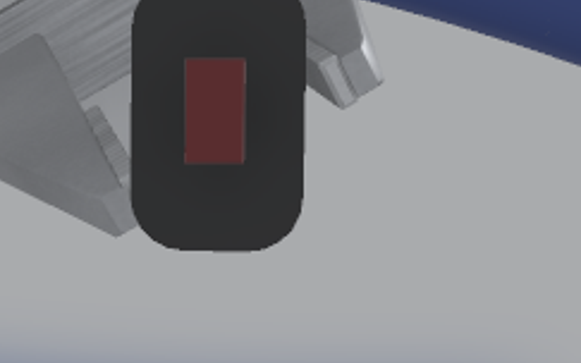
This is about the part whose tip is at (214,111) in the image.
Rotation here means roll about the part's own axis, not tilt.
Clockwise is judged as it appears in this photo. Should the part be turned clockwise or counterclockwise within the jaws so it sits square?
counterclockwise
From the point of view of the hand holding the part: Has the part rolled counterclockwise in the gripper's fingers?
yes
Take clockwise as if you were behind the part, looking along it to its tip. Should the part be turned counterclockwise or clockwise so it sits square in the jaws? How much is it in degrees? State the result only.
clockwise, 30.8 deg
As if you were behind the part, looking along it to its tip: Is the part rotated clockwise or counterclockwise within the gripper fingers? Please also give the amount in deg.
counterclockwise, 30.8 deg
